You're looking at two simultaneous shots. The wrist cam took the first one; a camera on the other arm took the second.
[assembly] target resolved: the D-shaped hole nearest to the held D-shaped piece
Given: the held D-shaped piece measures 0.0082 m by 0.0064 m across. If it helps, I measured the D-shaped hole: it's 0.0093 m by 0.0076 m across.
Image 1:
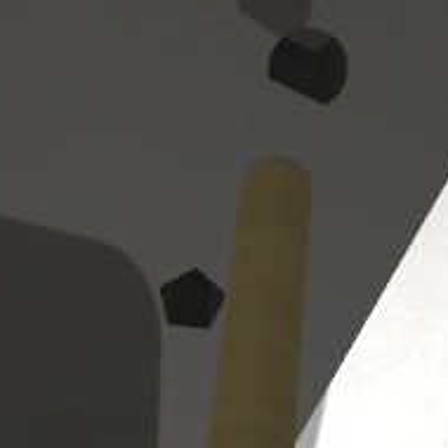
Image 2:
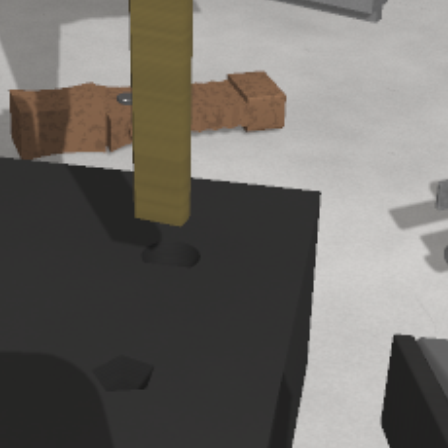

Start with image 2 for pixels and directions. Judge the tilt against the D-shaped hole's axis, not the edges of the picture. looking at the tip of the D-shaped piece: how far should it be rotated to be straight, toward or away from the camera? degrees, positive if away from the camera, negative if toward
-15°
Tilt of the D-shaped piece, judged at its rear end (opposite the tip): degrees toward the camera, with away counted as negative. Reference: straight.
15°
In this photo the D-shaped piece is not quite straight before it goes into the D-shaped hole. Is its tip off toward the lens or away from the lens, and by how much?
Away from the lens, 15°
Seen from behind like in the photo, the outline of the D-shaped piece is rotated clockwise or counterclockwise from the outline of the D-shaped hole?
clockwise
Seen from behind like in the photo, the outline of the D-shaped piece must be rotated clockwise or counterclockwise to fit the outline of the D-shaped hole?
counterclockwise
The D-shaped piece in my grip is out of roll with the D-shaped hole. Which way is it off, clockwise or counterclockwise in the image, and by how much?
Clockwise, by 5°.
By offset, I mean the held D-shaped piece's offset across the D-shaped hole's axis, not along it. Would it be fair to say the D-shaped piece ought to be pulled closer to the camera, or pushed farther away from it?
pushed
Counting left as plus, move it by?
-1 mm
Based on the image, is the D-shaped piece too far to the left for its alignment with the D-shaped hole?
Yes
